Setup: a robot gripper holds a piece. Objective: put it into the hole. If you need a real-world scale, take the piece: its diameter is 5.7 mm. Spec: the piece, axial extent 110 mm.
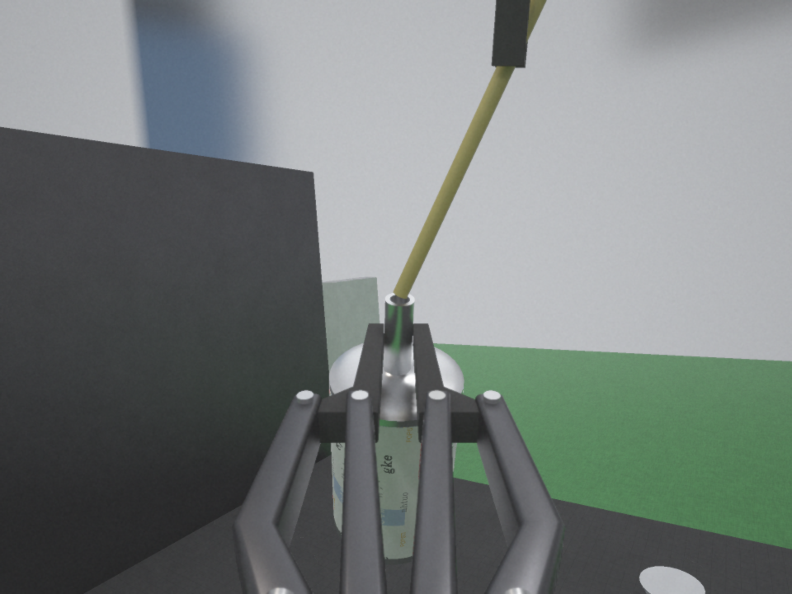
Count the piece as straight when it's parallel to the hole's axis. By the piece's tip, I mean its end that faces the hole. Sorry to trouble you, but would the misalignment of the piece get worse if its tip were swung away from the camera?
No
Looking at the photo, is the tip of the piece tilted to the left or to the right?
To the left.
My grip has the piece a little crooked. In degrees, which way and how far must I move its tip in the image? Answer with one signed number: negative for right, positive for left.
-22°
